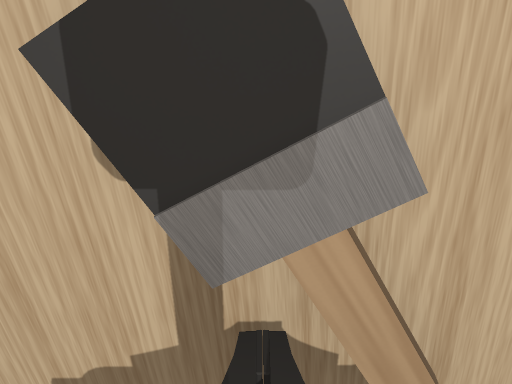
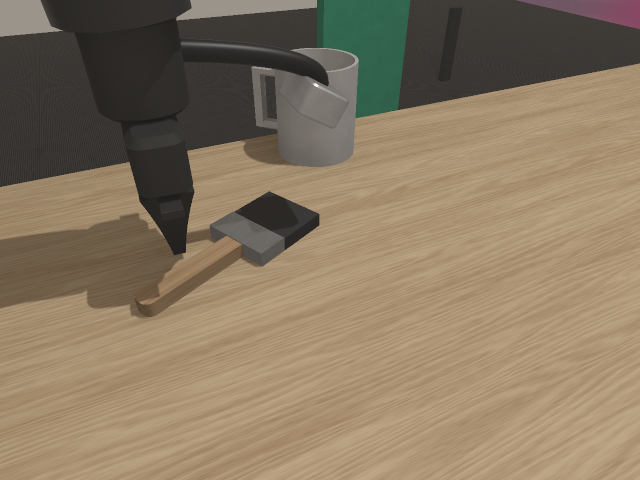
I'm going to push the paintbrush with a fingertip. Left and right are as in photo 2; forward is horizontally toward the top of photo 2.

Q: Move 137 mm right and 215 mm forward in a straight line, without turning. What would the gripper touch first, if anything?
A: The paintbrush
